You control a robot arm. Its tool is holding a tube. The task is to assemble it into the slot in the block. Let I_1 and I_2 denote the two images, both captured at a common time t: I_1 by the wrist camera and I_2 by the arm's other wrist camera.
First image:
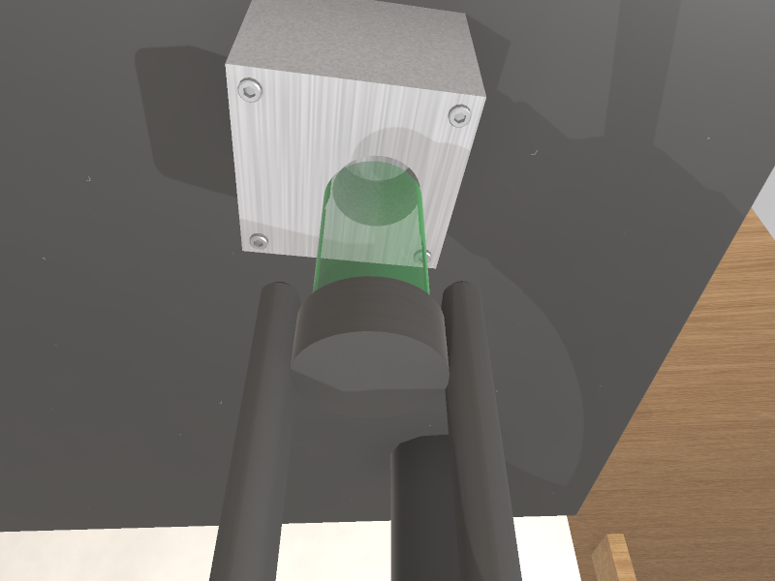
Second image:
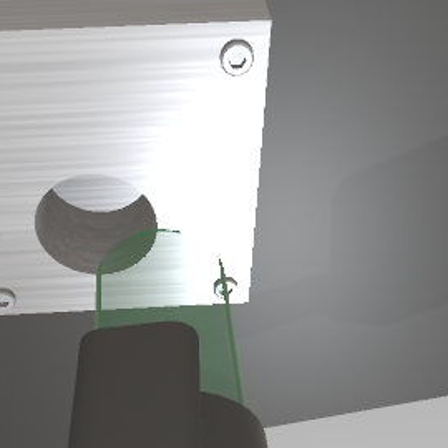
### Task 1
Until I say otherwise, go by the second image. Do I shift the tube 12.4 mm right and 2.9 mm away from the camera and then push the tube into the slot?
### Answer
No. That move goes the wrong way. Shift the tube 12.4 mm left and 2.9 mm away from the camera. Then push it straight in.
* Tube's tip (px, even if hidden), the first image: x=373, y=200
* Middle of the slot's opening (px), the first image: x=376, y=193
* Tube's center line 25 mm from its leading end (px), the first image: x=371, y=274
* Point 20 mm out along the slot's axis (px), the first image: x=375, y=240
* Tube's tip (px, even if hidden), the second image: x=160, y=278
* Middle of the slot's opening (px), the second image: x=96, y=227
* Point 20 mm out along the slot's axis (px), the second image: x=94, y=293
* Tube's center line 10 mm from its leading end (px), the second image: x=163, y=315
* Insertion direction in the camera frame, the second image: [-0.06, -0.78, 0.63]
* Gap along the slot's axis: 19.0 mm
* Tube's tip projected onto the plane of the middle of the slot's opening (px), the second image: x=156, y=216
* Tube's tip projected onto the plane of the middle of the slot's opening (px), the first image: x=374, y=155
